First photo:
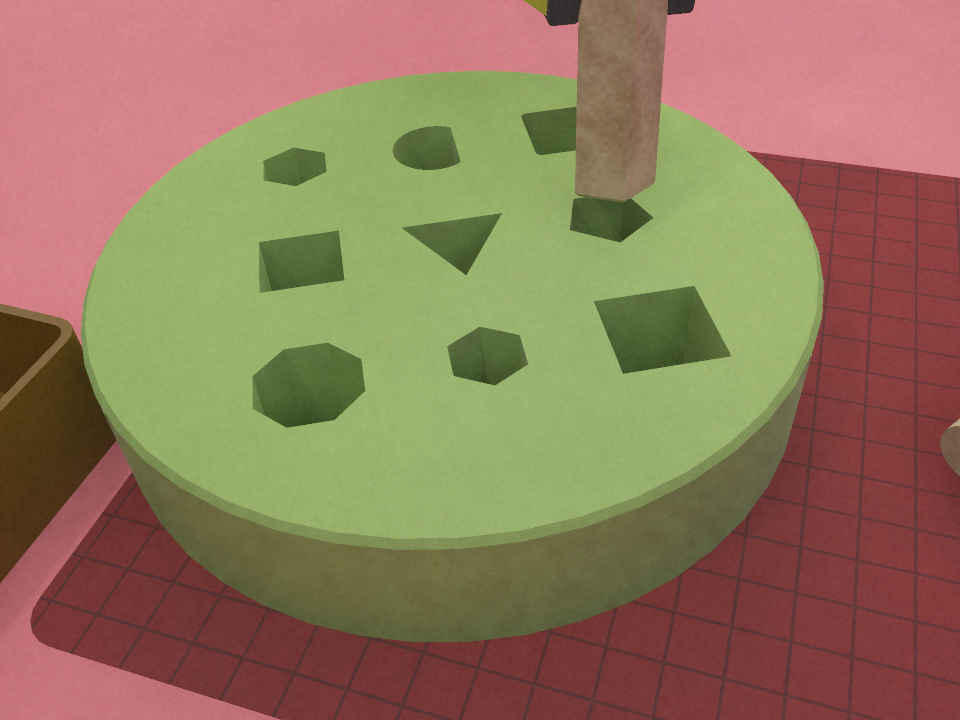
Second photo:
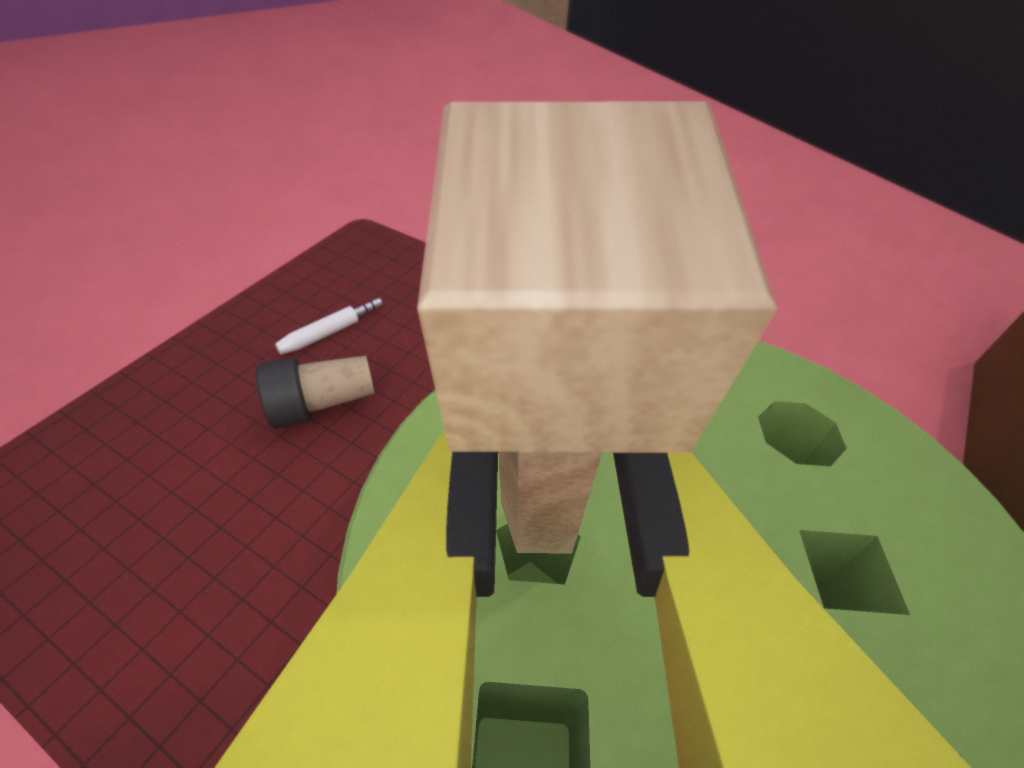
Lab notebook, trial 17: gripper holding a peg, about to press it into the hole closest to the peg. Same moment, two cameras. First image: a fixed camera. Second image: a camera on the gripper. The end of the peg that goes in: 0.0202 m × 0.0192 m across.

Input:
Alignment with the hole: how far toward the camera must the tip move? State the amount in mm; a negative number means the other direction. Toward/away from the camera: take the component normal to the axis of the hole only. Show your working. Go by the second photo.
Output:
The second photo: tip at (543, 518), hole at (537, 546)
The first photo: tip at (610, 186), hole at (608, 215)
Let g be the gap along the axis, d the offset away from the second photo's camera, and s the offset to the right in the second photo
s ≈ 0.2 mm
In the second photo it looks 6.5 mm out along the axis: 0.45 g + 0.9 d = 6.5
In the first photo it looks 7.0 mm out along the axis: 0.81 g - 0.58 d - 0.1 s = 7.0
Solving: g = 10.2 mm, d = 2.1 mm
Final answer: 2.1
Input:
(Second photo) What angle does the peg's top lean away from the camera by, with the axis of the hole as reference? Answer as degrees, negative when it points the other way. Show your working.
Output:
Tip at (543, 518)
50 mm back along its center line: (556, 412)
If it were straight, that would be at (568, 374)
The difference has a component of 37.0 px toward the camera
At about 4.46 px/mm, that's 37.0 / 4.46 = 8.3 mm
Its top leans asin(8.3 / 50) = 10° that way, so its tip points away from the camera
Final answer: -10
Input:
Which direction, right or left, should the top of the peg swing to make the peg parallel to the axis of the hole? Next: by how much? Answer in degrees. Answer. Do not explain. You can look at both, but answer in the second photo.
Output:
1° right
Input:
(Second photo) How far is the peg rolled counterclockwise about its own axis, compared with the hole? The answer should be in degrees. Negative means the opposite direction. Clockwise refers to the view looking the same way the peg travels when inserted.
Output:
3
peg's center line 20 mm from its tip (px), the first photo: (614, 106)
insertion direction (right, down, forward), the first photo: [0.05, 0.71, 0.70]
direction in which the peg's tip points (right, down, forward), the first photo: [0.04, 0.82, 0.57]
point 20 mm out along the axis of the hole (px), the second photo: (544, 505)
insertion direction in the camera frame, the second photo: [-0.04, 0.67, 0.74]
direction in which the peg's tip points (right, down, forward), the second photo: [0.01, 0.54, 0.84]
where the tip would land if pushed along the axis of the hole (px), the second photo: (539, 538)
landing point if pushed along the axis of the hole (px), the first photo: (608, 221)
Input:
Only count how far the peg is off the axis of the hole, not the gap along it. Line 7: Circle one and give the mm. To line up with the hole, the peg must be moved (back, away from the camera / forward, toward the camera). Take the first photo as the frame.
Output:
Back, away from the camera, 2.2 mm
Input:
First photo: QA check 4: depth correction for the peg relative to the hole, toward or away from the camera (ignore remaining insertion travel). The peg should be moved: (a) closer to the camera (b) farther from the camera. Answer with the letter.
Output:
b
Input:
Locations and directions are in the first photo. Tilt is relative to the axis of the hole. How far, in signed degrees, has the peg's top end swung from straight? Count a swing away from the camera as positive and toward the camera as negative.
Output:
+10°
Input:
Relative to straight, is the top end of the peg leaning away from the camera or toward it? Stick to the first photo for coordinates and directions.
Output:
It leans 10 degrees away from the camera.
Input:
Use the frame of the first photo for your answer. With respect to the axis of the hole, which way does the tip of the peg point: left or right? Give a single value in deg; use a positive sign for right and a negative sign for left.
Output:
1
